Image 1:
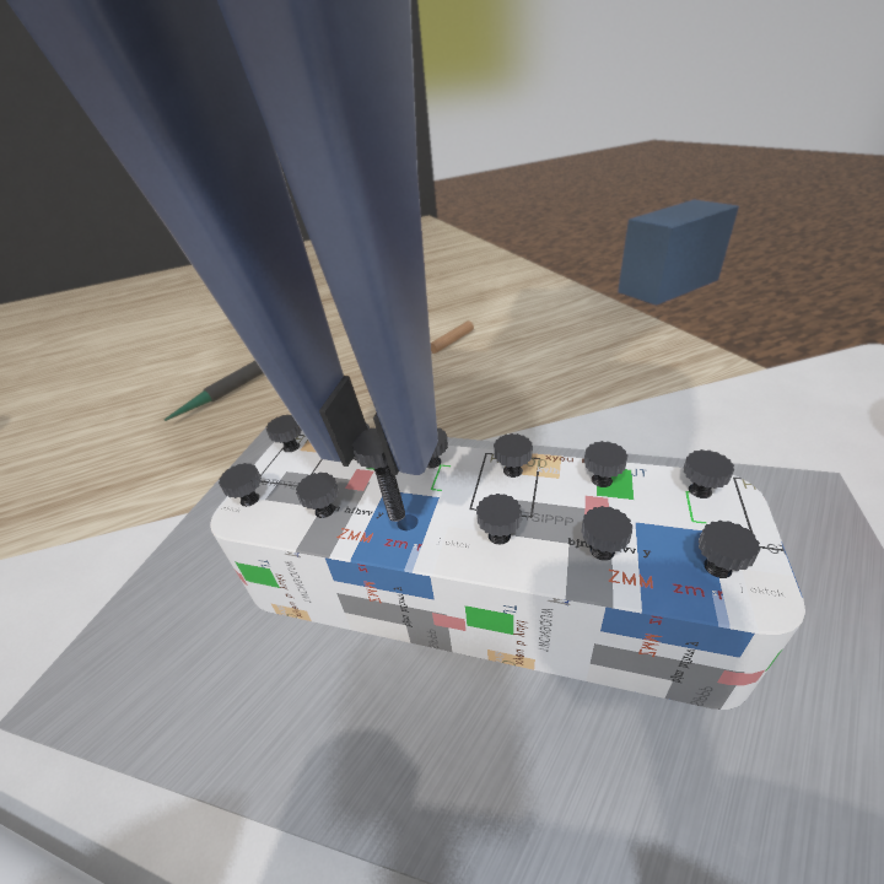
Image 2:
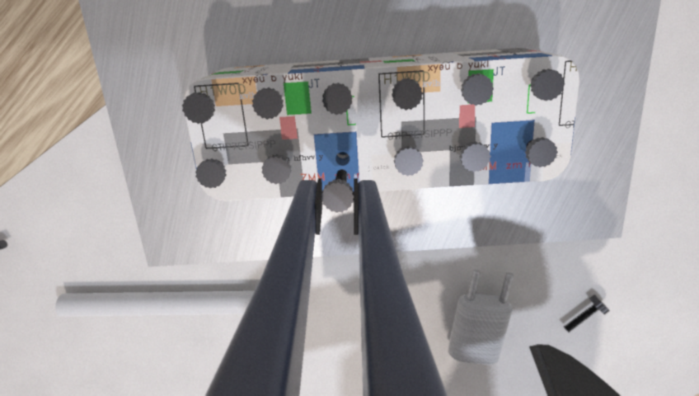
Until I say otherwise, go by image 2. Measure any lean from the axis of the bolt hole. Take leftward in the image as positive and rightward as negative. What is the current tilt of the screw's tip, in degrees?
-3°
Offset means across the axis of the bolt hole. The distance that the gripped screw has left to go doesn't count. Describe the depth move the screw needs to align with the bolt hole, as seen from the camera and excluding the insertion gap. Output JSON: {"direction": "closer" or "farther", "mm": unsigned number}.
{"direction": "closer", "mm": 4.5}
